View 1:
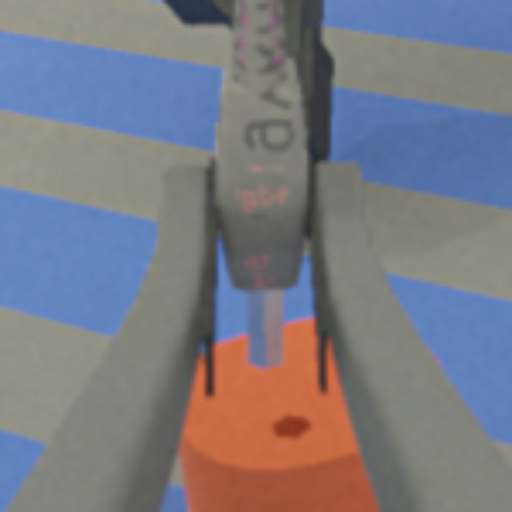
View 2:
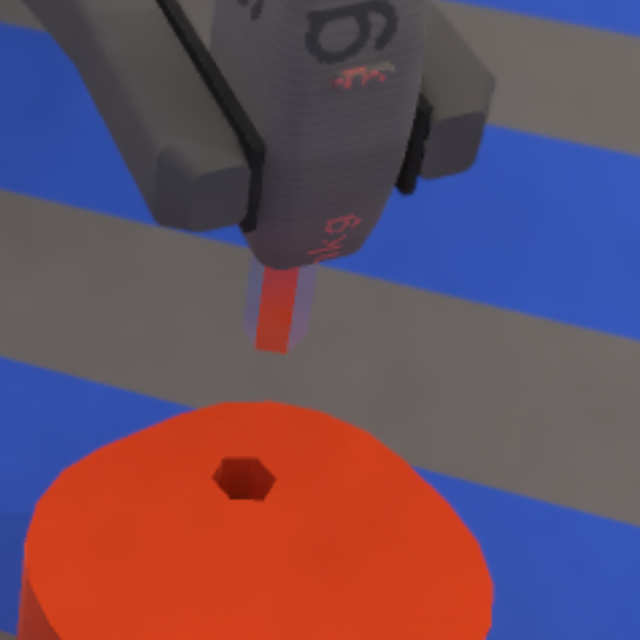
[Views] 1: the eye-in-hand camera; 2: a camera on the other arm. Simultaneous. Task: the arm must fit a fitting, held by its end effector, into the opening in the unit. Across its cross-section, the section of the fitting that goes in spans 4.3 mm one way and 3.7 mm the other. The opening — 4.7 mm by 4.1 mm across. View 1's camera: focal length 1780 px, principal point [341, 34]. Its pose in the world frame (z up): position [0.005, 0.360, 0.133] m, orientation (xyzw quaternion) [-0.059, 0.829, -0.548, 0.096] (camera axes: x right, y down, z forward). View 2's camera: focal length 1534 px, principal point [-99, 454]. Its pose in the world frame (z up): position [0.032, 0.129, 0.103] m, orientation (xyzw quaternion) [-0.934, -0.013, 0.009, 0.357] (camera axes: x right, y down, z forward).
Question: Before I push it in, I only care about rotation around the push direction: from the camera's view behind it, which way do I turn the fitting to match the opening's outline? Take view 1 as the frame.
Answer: Counterclockwise
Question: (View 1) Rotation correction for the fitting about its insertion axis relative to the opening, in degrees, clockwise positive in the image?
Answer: -15
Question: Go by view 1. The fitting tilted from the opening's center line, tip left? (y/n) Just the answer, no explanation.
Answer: Yes
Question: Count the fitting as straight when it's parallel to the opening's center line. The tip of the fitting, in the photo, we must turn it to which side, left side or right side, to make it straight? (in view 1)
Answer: right
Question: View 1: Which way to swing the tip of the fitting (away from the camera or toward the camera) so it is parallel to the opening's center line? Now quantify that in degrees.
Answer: 1° away
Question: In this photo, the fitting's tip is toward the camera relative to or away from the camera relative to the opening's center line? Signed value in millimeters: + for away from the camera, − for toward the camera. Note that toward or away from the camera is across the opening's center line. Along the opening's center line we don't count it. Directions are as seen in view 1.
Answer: -3.3
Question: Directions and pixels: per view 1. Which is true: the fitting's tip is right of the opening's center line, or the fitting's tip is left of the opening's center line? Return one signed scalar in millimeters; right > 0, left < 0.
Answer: -1.8
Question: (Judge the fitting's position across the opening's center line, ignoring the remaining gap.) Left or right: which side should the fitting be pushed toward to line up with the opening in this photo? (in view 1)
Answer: right
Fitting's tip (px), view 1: [265, 359]
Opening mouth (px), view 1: [291, 426]
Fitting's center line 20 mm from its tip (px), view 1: [262, 188]
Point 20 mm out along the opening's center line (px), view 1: [271, 267]
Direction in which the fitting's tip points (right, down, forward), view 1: [0.00, 0.93, 0.36]
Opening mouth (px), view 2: [244, 478]
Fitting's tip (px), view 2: [274, 333]
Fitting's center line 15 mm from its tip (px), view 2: [297, 162]
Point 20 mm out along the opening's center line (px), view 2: [294, 269]
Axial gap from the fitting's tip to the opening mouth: 11.0 mm
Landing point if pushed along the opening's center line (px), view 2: [248, 441]
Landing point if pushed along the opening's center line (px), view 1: [277, 446]
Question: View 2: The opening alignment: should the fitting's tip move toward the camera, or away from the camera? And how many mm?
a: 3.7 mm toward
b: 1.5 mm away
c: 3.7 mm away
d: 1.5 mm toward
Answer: a
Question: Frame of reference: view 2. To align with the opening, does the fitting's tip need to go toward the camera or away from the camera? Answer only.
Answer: Toward
